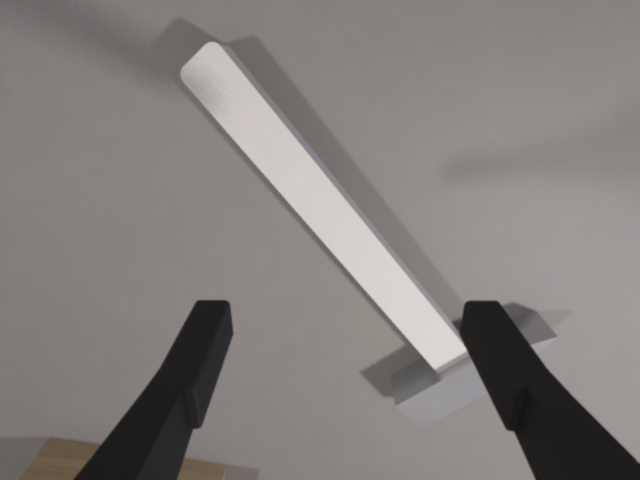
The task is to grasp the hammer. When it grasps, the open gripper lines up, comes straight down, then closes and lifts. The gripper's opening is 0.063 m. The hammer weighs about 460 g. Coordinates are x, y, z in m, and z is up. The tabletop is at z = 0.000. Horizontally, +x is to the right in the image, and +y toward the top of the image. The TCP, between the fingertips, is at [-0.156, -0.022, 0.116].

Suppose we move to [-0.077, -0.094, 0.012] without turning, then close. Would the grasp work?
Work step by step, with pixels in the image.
Open fingertips: [415, 318] and [524, 319]
Their height above the table: 0.012 m
Way in: a finger hits the hammer at [547, 340].
Answer: No
